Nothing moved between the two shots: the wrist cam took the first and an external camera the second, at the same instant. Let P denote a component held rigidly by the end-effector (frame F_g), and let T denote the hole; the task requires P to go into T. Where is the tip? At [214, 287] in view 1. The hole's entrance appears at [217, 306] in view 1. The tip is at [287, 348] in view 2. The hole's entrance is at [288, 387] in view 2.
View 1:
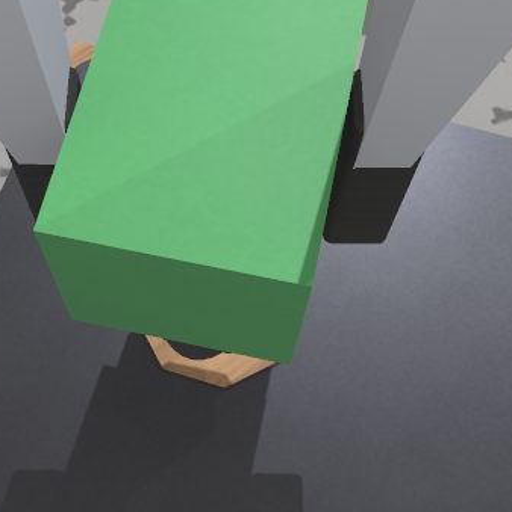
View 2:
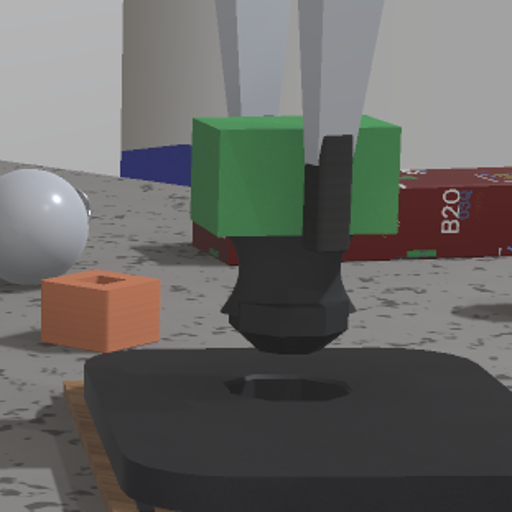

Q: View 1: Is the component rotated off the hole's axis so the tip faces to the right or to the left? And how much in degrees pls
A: 0°
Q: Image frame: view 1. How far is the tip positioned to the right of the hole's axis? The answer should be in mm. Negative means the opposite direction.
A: -0.6
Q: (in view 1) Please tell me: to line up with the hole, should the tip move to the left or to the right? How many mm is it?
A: right, 0.6 mm
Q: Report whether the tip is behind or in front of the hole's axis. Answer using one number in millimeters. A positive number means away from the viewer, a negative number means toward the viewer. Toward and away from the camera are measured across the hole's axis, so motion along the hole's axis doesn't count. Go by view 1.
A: -0.2
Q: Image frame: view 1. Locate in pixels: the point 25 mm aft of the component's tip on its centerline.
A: [214, 211]
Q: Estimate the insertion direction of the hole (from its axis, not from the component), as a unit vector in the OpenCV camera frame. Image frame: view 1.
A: [0.01, 0.37, 0.93]
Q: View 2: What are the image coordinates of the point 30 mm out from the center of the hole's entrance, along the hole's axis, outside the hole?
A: [292, 256]
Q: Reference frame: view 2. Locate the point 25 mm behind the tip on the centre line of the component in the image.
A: [290, 238]
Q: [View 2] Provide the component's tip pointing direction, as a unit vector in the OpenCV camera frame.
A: [0.01, 0.98, 0.19]
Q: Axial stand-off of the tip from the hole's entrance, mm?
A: 8.9 mm
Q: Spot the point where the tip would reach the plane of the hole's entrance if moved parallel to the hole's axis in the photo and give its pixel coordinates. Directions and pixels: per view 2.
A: [286, 387]
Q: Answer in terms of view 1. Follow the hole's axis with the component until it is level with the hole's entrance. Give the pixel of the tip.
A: [214, 308]
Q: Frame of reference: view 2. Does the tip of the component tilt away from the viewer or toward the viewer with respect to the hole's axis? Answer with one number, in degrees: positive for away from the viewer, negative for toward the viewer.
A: 0
